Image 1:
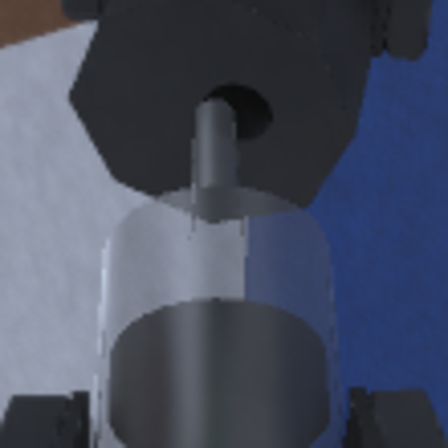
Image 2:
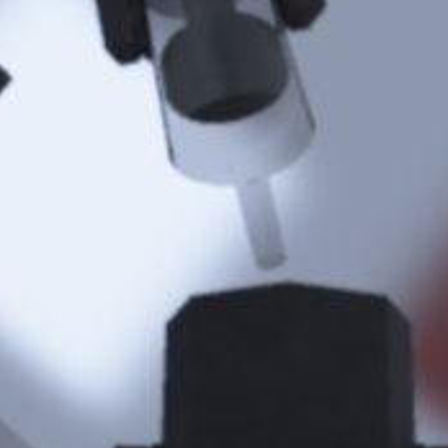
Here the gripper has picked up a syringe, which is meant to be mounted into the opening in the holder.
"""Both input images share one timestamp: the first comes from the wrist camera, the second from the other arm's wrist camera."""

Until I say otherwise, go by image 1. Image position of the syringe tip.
(215, 113)

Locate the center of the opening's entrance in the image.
(237, 112)

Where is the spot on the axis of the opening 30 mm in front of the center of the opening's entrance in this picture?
(176, 294)

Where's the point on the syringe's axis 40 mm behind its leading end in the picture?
(219, 428)

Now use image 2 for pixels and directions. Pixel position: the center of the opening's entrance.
(263, 320)

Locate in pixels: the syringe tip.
(271, 262)

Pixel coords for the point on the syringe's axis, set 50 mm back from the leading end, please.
(210, 12)

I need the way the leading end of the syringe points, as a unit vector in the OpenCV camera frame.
[0.22, 0.91, -0.36]

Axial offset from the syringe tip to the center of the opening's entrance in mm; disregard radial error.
7 mm

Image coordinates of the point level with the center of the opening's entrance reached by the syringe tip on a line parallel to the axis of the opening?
(270, 309)

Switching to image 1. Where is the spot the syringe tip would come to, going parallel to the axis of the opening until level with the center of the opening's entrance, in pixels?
(227, 77)

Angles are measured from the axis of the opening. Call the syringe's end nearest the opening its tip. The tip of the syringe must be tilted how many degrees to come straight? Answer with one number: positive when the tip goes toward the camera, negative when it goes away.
-3°

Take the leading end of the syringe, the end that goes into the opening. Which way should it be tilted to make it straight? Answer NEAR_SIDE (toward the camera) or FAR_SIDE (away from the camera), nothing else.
FAR_SIDE

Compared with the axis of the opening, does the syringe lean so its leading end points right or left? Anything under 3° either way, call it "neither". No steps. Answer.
Left

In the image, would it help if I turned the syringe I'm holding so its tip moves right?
Yes

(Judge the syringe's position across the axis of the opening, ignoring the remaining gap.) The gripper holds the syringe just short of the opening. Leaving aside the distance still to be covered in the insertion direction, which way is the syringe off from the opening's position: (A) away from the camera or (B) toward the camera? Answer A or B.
B
